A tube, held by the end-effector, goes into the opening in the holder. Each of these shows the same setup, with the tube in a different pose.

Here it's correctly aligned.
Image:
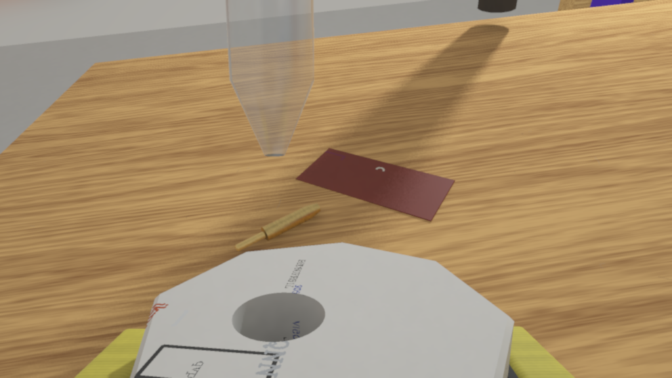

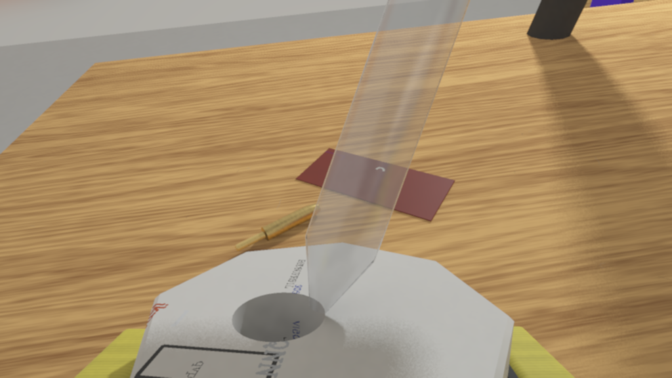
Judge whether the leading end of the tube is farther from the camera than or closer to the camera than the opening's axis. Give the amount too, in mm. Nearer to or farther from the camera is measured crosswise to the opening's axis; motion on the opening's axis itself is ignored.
Closer, 0.7 mm
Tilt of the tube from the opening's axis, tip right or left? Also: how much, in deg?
Left, 20 degrees
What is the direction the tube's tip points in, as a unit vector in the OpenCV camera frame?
[-0.33, 0.94, 0.07]
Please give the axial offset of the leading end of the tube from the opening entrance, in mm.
1.0 mm

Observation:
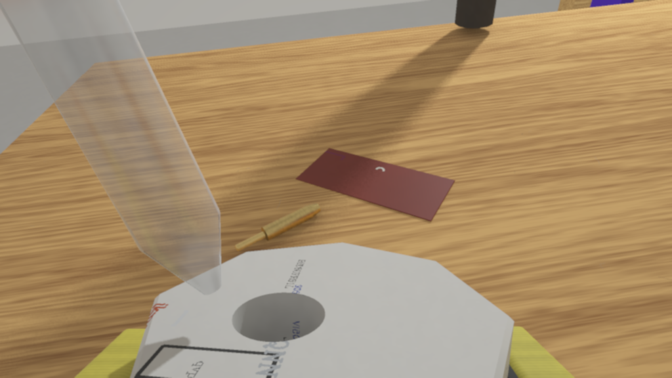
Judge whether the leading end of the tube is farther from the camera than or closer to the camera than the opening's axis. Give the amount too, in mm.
Closer, 0.6 mm
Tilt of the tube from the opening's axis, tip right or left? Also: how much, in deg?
Right, 20 degrees
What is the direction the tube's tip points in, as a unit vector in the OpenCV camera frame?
[0.32, 0.89, 0.33]
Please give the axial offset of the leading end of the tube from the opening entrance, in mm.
5.0 mm

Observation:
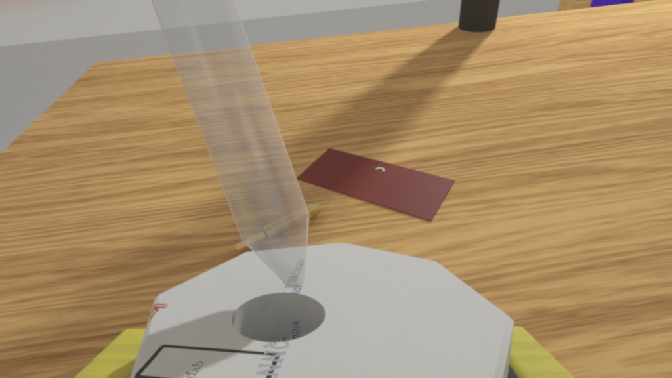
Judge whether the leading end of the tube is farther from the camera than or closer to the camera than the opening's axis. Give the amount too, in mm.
Farther, 3.1 mm
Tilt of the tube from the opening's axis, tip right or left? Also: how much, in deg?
Right, 18 degrees
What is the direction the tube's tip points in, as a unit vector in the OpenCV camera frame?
[0.31, 0.94, 0.14]
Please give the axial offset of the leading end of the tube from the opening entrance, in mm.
2.7 mm

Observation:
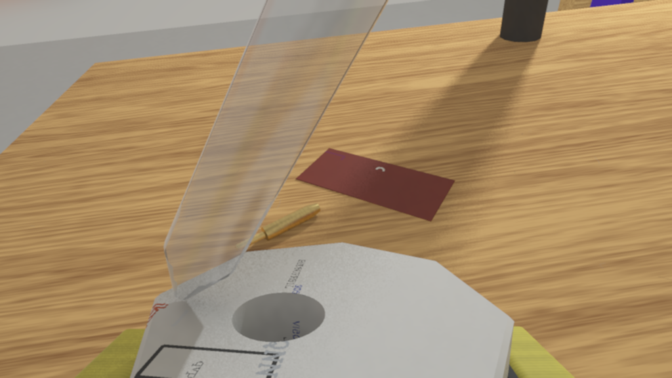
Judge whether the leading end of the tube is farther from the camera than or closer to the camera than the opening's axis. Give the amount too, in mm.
Farther, 7.2 mm
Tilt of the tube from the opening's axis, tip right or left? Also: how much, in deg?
Left, 22 degrees
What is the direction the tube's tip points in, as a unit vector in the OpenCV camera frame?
[-0.49, 0.74, 0.47]
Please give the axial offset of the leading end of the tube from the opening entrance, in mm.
1.3 mm

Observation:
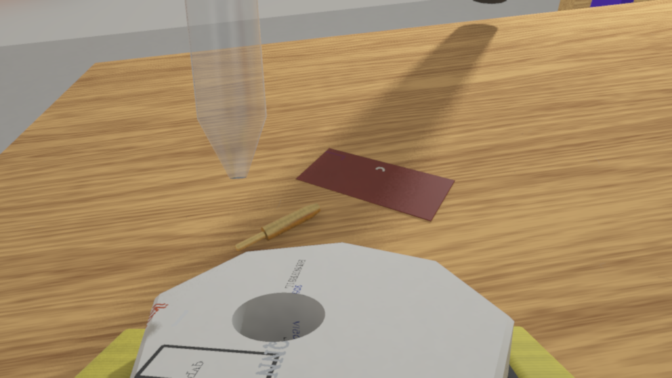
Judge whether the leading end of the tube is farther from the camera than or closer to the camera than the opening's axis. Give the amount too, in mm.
Farther, 10.4 mm
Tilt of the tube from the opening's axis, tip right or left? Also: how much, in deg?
Right, 2 degrees
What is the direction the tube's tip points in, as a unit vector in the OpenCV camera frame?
[0.05, 0.99, 0.16]
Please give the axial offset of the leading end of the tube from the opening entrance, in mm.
16.6 mm

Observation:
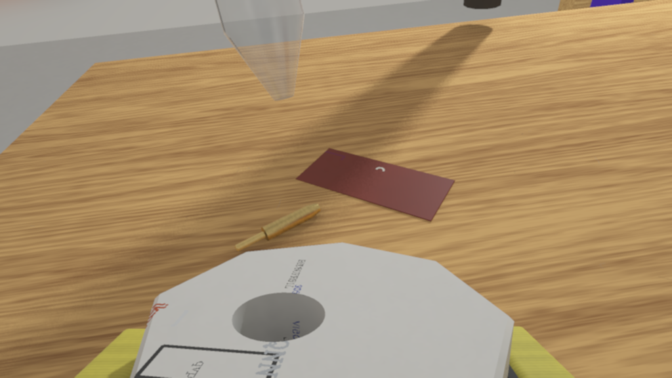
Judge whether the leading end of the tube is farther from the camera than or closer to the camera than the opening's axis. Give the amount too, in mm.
Farther, 1.1 mm
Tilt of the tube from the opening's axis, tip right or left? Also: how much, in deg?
Right, 14 degrees
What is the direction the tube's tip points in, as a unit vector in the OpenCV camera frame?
[0.24, 0.96, 0.14]
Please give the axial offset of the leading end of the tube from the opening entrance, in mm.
28.0 mm

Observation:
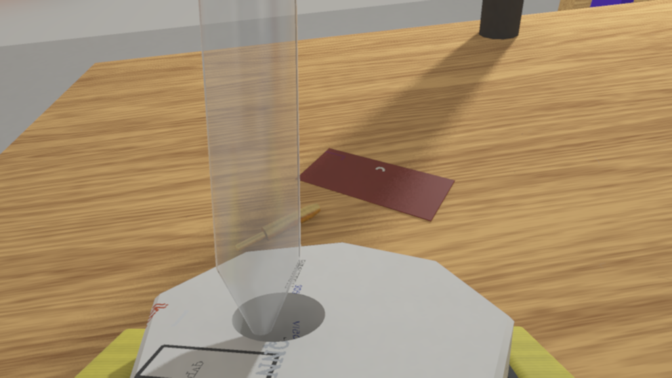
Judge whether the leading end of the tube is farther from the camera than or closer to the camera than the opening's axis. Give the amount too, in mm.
Closer, 4.4 mm
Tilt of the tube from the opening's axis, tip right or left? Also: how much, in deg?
0 degrees
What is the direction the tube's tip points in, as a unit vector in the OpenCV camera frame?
[-0.01, 0.97, 0.22]
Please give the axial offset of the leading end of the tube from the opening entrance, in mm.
0.7 mm
